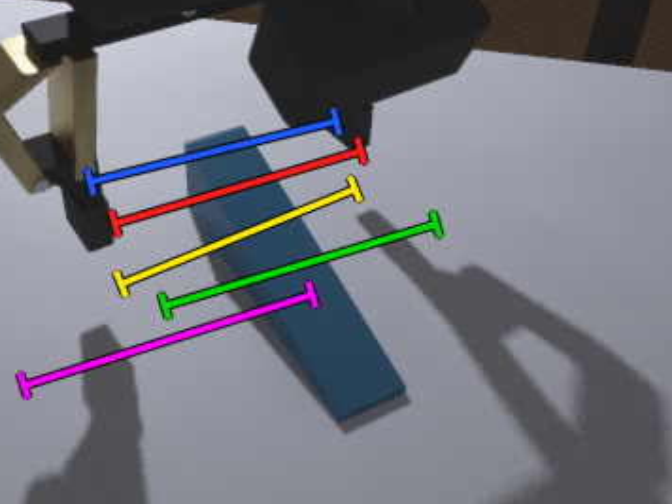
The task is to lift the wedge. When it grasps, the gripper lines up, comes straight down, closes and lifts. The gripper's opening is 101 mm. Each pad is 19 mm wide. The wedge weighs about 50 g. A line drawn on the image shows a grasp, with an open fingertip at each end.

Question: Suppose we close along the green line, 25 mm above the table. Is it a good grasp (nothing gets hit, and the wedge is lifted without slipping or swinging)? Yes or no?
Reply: No
